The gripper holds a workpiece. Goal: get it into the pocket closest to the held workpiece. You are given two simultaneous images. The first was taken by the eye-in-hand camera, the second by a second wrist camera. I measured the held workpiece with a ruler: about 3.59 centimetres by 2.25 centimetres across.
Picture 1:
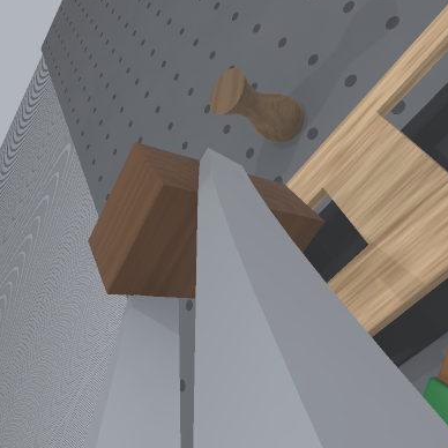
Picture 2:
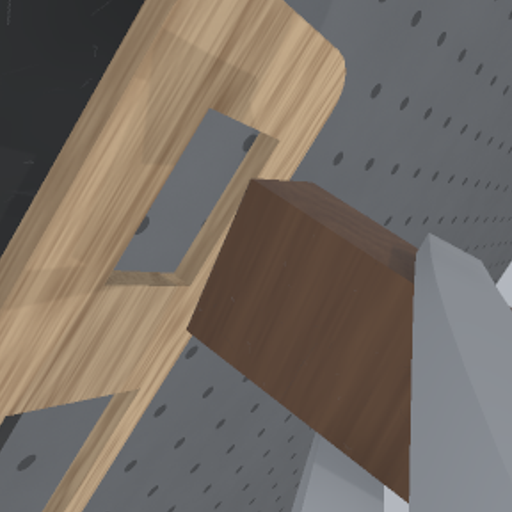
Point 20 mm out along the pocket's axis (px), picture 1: (270, 243)
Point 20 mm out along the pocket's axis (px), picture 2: (263, 257)

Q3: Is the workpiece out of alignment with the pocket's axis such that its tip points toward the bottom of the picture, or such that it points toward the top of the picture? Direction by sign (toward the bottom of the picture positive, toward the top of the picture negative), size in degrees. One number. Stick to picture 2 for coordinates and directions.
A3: 3

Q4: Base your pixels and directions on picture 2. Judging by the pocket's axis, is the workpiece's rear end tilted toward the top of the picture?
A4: Yes
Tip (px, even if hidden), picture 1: (277, 242)
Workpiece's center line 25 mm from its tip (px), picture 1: (225, 233)
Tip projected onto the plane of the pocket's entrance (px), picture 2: (197, 211)

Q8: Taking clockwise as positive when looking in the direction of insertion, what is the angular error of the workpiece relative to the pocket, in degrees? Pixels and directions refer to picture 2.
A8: -9°

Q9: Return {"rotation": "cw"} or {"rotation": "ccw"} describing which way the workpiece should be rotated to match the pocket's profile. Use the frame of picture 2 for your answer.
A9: {"rotation": "cw"}

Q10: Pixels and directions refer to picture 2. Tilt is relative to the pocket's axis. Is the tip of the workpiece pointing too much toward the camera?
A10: No

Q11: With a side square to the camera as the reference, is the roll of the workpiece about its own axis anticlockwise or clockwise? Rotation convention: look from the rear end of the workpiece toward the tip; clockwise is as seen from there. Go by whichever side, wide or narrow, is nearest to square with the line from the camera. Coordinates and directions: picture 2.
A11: Anticlockwise
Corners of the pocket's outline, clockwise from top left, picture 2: (209, 107), (280, 140), (190, 286), (104, 285)
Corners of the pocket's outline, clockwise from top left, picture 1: (322, 187), (368, 244), (286, 319), (254, 258)
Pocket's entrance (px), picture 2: (198, 207)
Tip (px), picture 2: (250, 252)
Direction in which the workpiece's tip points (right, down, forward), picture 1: [0.80, 0.21, 0.57]
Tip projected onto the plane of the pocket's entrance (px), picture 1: (306, 250)
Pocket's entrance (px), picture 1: (305, 252)
